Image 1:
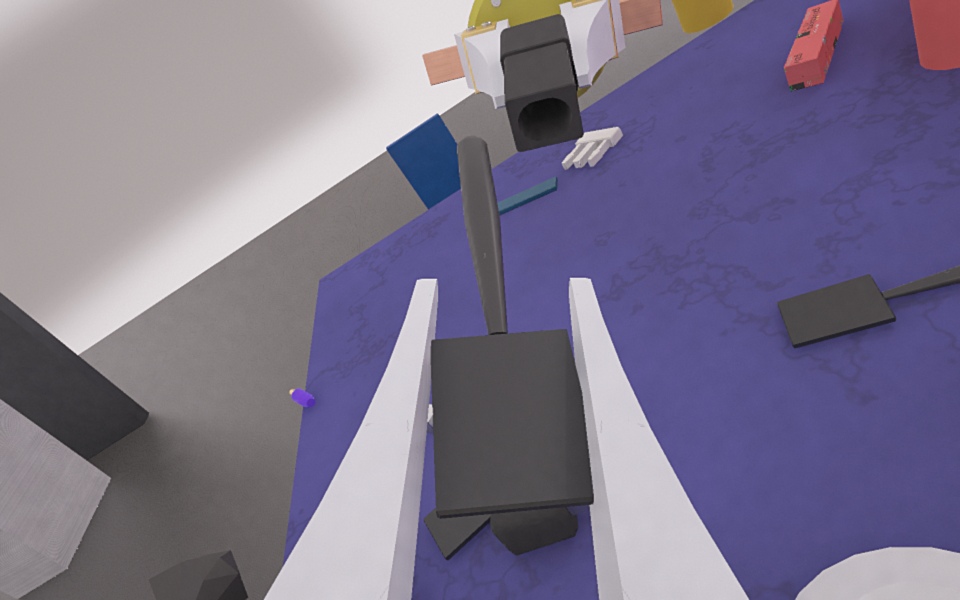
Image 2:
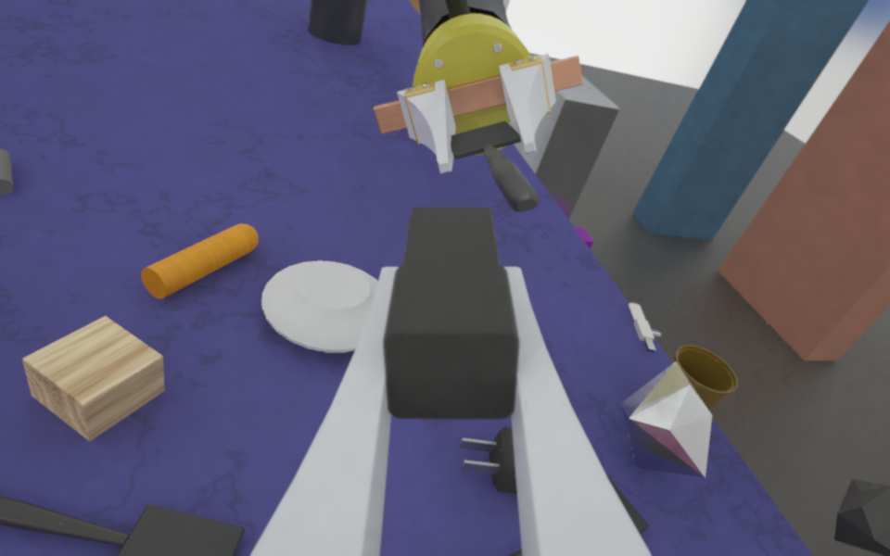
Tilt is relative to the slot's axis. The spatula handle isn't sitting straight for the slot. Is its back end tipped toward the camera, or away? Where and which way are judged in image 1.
Away

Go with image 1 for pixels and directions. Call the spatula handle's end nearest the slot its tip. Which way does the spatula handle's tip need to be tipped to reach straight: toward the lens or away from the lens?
Away from the lens, by 4°.

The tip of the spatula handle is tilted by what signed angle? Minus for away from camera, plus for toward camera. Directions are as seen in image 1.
+4°

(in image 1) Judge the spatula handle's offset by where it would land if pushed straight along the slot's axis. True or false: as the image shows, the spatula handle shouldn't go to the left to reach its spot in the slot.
True

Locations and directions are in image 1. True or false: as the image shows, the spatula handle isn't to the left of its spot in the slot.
False

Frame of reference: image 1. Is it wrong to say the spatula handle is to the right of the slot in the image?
Yes

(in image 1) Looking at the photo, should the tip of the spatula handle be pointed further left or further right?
It should be pointed further right.

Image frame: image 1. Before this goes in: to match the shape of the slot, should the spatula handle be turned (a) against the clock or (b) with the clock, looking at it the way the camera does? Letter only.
a
